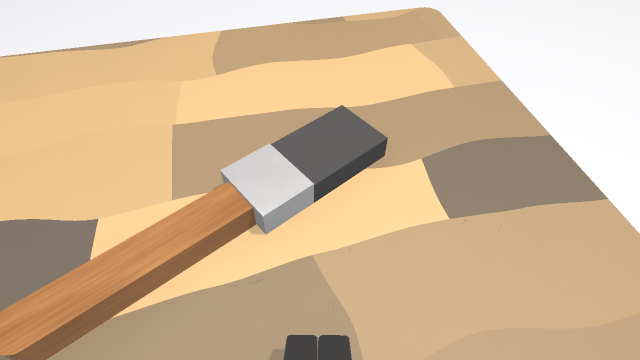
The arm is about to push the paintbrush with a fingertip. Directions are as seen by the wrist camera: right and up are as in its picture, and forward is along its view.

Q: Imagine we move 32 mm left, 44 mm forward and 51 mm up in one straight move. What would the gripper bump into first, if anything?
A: The paintbrush
